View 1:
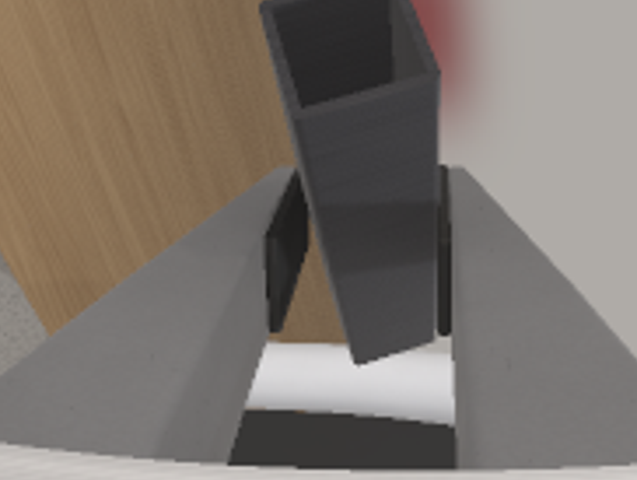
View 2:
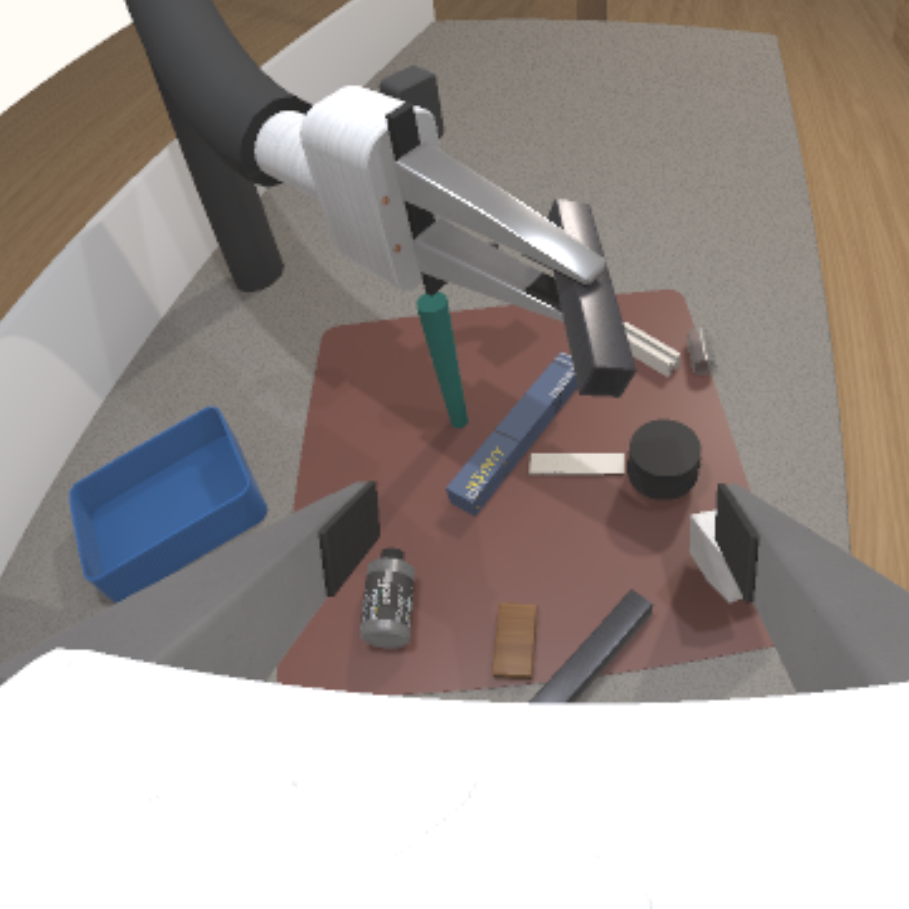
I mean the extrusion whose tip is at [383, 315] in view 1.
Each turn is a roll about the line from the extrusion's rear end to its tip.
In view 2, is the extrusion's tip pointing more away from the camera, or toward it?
Toward

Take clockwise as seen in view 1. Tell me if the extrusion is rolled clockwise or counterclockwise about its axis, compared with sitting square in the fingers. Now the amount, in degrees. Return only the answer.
Counterclockwise, 19°

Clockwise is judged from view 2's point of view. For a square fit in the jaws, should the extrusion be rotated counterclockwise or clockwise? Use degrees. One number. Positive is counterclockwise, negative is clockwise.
19

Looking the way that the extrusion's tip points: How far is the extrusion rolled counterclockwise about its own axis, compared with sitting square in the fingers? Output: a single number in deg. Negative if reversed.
19
